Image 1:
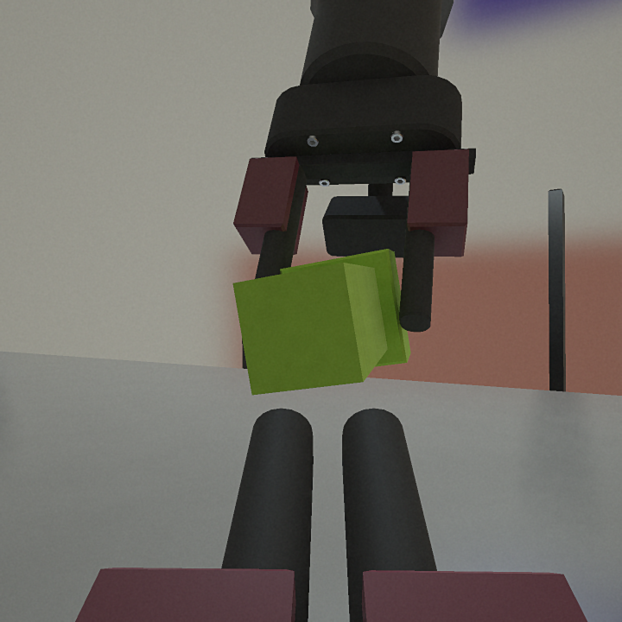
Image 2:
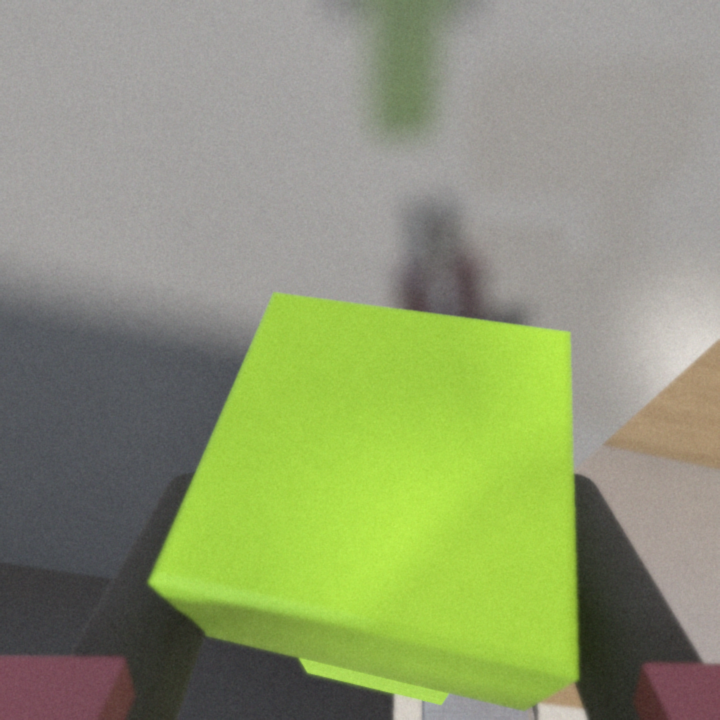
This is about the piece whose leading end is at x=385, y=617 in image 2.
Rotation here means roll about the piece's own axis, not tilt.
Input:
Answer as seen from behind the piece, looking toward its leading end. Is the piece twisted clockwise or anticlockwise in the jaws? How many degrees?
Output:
11 degrees clockwise
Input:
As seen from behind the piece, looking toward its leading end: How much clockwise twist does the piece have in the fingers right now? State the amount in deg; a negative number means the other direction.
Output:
+11
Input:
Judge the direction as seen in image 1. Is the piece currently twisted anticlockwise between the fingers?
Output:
yes
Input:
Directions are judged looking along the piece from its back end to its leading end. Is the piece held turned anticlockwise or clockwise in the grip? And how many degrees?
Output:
11 degrees clockwise
